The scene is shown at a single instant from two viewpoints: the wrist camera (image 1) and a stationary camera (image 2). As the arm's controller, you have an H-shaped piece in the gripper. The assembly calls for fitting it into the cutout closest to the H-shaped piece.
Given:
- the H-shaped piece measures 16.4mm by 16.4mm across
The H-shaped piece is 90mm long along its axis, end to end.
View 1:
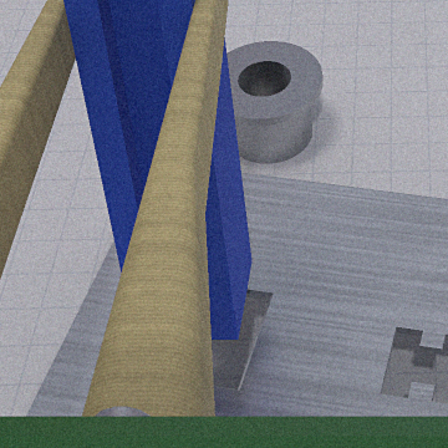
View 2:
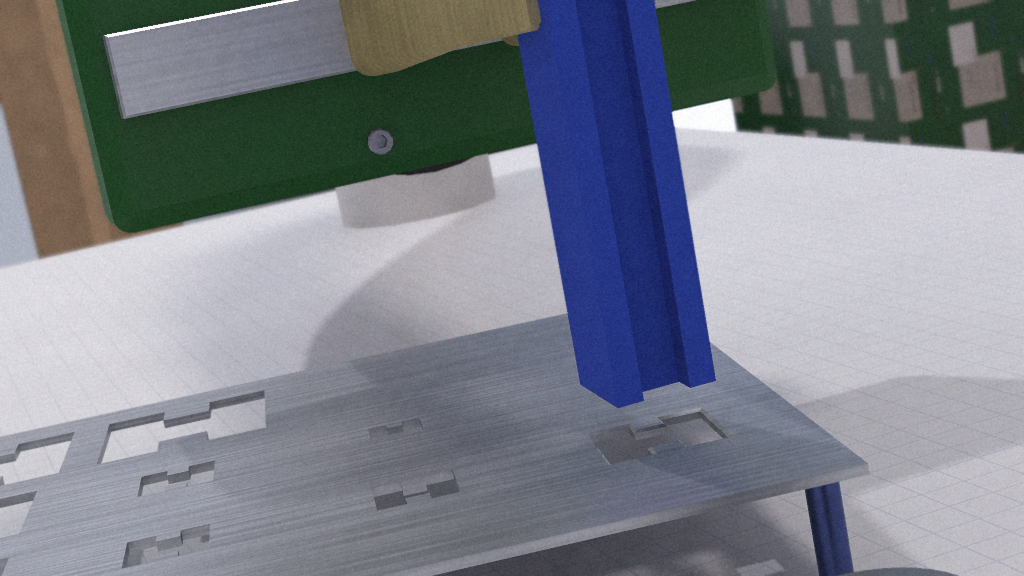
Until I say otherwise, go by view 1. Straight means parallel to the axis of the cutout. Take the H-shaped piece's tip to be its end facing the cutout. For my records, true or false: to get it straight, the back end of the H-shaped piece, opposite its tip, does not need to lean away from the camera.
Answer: True

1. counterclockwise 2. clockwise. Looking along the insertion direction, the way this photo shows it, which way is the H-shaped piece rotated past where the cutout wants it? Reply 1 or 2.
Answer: 1

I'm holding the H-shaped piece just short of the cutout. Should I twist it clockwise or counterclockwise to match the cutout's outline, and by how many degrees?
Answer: Clockwise, 10 degrees.

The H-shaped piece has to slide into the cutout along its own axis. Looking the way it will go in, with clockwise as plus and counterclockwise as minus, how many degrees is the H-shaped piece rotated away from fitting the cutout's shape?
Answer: -10°
